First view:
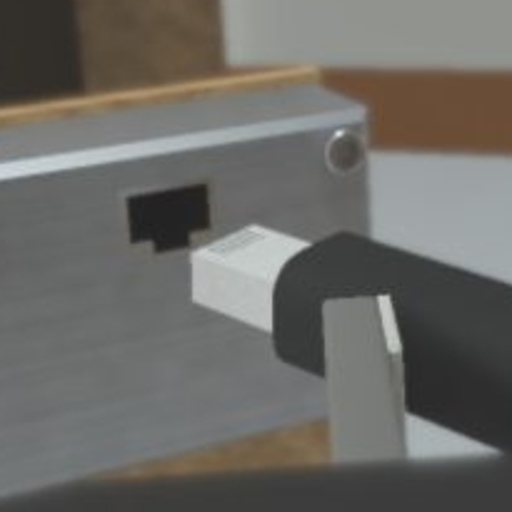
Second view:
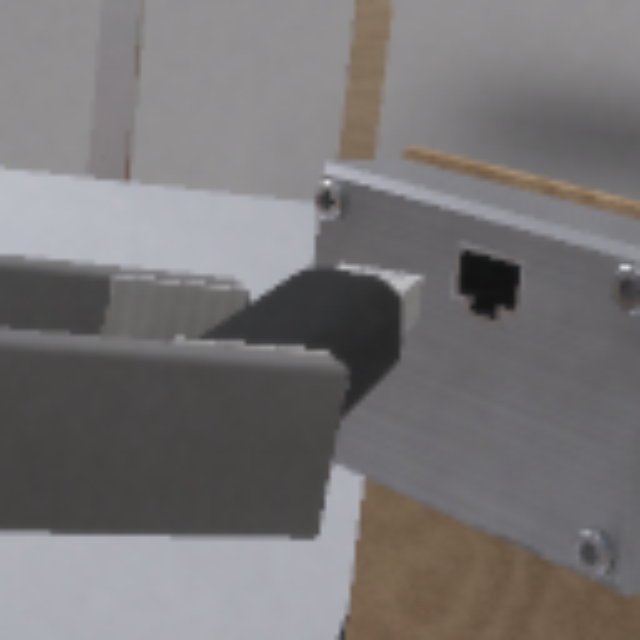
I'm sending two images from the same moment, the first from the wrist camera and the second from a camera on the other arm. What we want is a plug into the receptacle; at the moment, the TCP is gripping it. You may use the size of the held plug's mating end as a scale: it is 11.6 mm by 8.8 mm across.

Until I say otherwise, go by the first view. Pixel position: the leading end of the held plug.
x=222, y=261
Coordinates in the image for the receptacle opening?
x=169, y=213
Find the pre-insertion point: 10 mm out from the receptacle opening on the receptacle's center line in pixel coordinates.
x=191, y=232
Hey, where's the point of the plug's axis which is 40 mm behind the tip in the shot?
x=492, y=360
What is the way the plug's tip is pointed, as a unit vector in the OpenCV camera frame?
[-0.77, -0.22, 0.60]
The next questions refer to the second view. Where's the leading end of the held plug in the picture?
x=381, y=291
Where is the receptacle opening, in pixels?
x=488, y=279
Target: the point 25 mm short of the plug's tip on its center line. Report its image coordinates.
x=316, y=343
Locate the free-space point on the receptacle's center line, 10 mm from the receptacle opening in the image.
x=443, y=284
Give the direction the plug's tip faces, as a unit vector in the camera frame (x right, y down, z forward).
[0.24, -0.23, 0.94]
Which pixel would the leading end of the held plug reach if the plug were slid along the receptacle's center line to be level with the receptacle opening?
x=488, y=280
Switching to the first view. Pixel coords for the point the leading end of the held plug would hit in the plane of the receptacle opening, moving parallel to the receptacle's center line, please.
x=168, y=213
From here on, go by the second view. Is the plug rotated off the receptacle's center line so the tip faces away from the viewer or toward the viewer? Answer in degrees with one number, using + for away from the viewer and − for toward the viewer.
24
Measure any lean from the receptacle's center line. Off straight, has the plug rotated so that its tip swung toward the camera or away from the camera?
Away from the camera
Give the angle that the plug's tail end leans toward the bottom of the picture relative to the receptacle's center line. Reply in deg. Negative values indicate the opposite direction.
13
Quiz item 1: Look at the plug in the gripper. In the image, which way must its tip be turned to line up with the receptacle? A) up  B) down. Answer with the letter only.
B
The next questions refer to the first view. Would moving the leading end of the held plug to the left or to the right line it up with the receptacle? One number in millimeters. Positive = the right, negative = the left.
0.1
